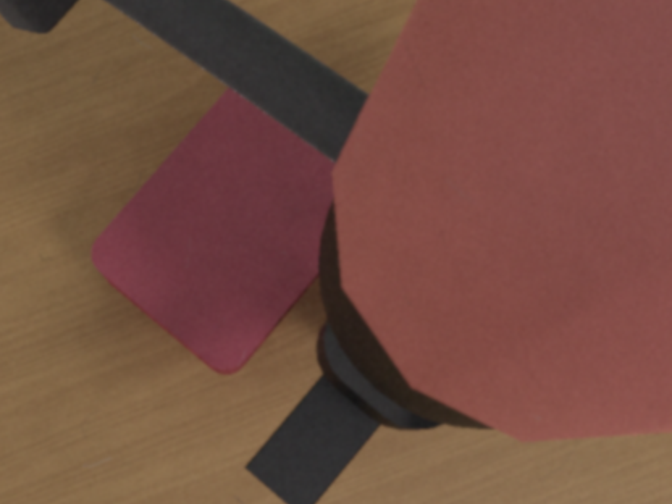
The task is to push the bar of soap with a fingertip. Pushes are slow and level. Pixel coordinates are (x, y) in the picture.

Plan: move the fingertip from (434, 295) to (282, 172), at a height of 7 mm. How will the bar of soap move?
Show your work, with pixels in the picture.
In the picture, it goes mostly left.
The center of mass is at (249, 215). Projected to the push's height, it's at (248, 219).
The push's line passes above the center of mass.
Pushing left, above the center of mass, turns it counterclockwise.
Answer: It slides, and turns counterclockwise by about 15° (seen from above).
